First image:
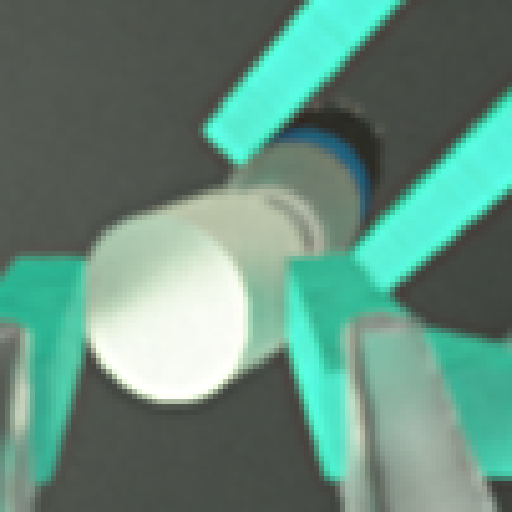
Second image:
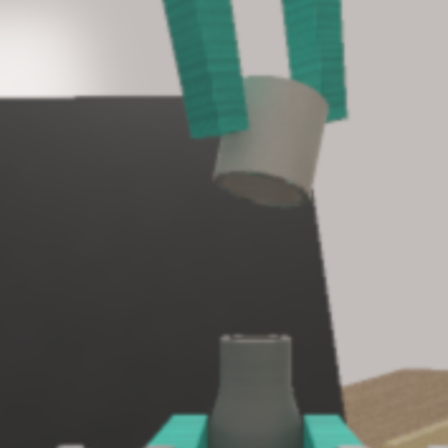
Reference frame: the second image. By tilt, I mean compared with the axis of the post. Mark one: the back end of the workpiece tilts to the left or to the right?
right
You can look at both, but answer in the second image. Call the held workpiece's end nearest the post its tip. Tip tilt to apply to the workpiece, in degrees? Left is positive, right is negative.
-11°
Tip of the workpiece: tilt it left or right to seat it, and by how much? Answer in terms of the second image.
Right by 11°
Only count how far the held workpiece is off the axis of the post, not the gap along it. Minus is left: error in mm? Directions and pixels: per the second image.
1.3 mm
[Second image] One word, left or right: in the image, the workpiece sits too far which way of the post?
right
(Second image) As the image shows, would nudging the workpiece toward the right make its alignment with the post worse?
Yes
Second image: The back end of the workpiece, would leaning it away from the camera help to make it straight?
No
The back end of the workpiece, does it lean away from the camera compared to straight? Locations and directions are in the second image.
Yes
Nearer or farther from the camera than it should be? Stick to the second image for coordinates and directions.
nearer
